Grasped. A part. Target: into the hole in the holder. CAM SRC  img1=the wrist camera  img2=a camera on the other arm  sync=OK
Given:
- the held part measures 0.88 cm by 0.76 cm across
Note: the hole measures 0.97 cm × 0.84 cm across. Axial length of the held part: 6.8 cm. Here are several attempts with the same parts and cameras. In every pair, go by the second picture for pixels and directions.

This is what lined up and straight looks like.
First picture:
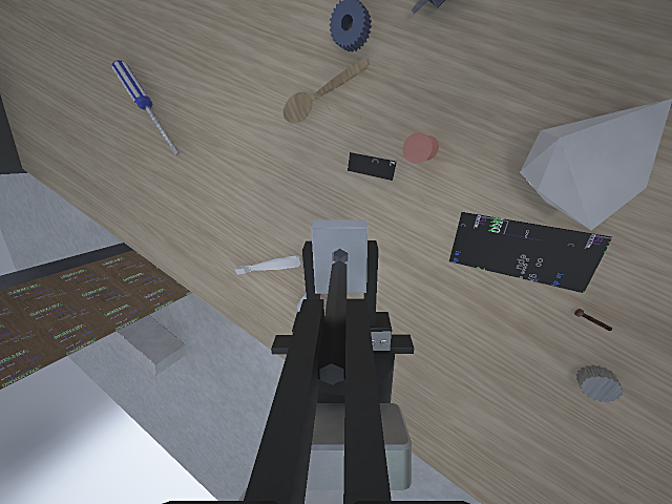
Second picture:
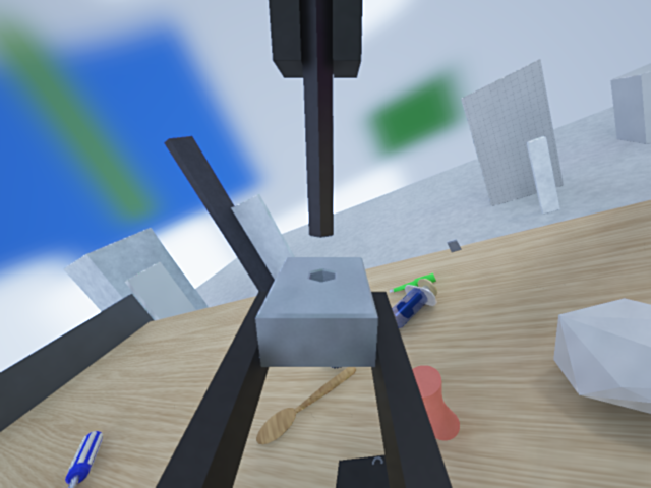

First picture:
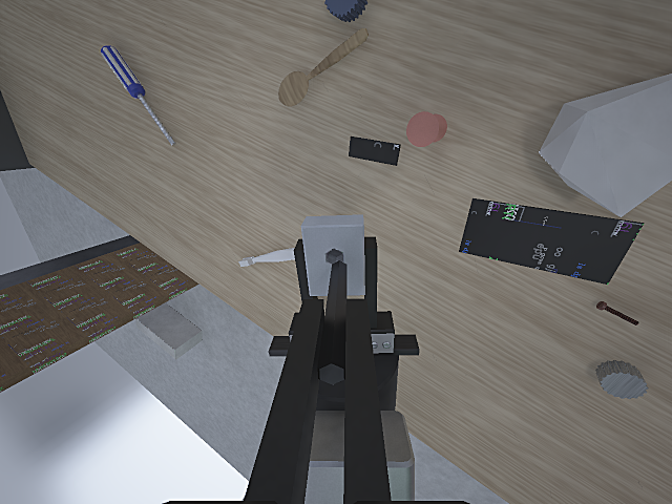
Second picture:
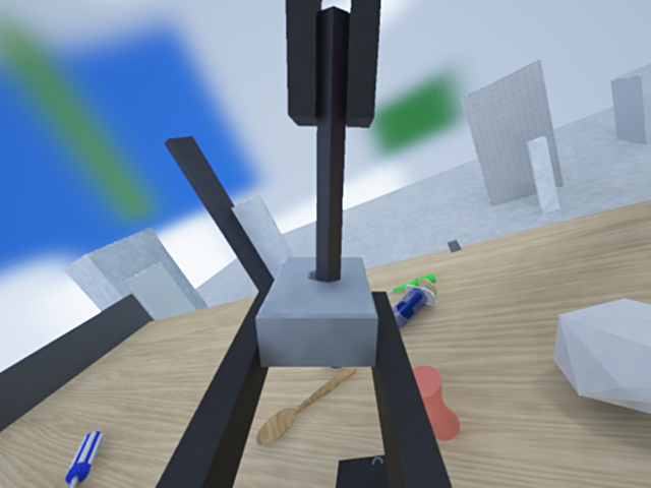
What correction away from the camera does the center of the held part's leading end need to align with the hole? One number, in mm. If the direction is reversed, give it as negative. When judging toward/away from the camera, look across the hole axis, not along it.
5.2
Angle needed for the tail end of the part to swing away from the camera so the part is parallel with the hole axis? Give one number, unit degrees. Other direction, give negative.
-3
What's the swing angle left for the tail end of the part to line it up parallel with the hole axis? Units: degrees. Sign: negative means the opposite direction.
2
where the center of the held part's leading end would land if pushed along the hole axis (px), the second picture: (328, 281)

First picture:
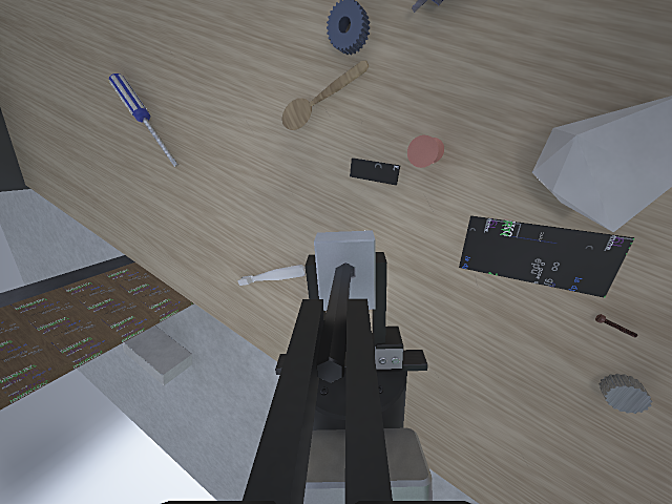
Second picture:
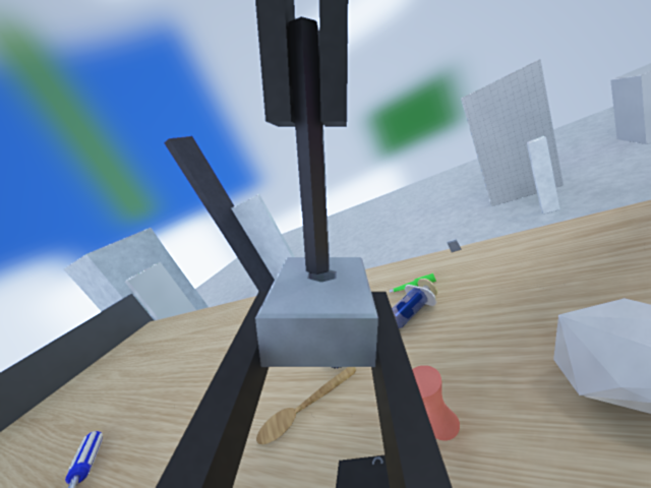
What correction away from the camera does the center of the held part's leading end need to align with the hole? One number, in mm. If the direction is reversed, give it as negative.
-1.1
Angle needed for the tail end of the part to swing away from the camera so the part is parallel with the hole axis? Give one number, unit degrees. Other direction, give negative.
-2
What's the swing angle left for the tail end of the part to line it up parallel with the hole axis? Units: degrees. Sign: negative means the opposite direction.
-2
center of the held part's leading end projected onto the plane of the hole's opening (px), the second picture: (318, 273)

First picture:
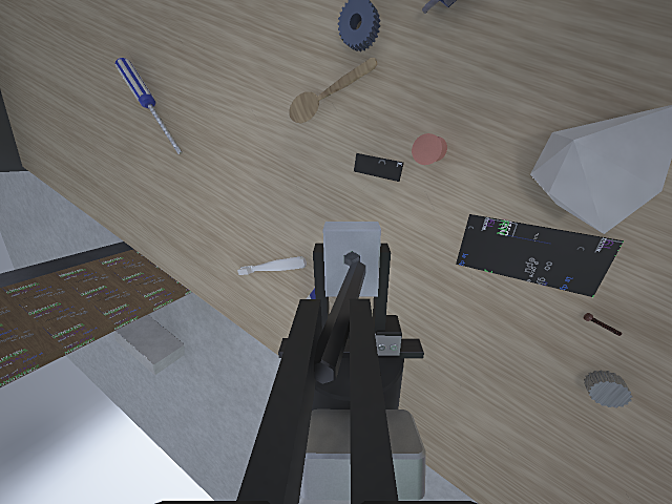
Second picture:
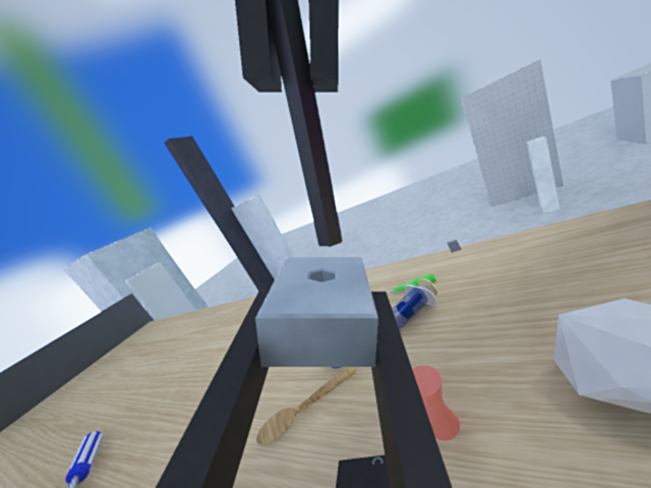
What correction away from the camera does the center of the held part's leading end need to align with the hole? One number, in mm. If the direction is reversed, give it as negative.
0.0
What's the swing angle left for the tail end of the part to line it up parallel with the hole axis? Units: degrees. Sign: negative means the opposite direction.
-10
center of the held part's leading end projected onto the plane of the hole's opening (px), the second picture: (331, 274)
